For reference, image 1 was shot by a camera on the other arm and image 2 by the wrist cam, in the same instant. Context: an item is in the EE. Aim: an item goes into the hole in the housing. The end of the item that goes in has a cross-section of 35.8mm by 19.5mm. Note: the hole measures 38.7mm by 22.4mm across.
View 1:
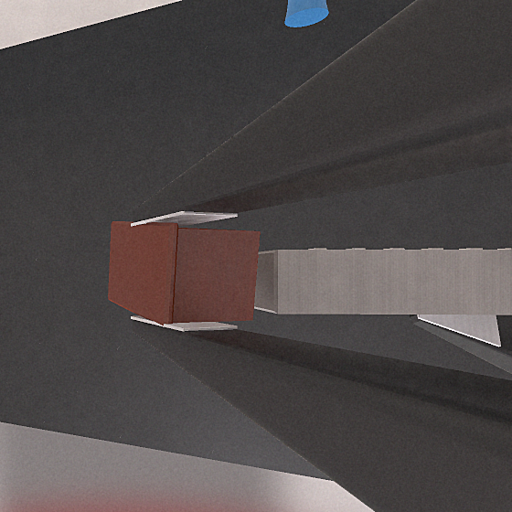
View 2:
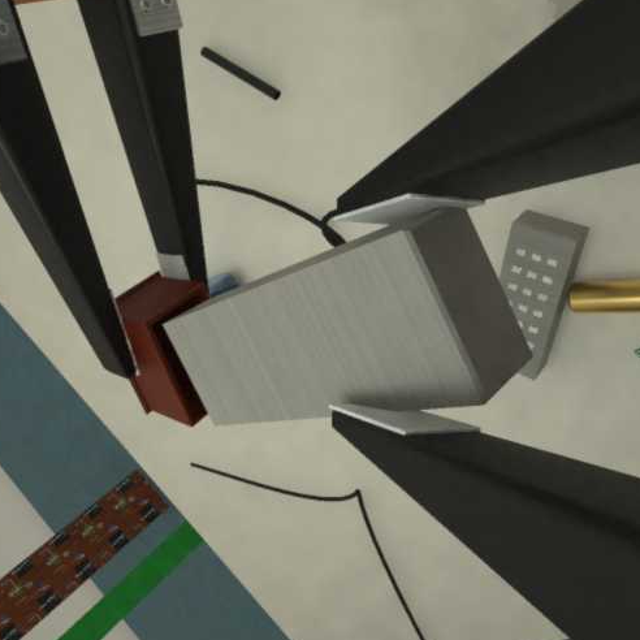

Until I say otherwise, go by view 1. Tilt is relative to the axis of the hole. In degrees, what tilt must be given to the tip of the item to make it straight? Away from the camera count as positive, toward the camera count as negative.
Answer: -18.8°

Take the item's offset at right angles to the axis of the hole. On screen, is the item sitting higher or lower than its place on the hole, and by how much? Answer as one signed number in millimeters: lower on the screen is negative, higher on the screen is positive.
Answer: -4.2 mm

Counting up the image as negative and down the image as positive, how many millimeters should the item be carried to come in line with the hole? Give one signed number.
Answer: -4.2 mm

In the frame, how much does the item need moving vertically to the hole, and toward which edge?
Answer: 4.2 mm, toward the top edge

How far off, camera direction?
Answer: 2.5 mm too close to the camera.
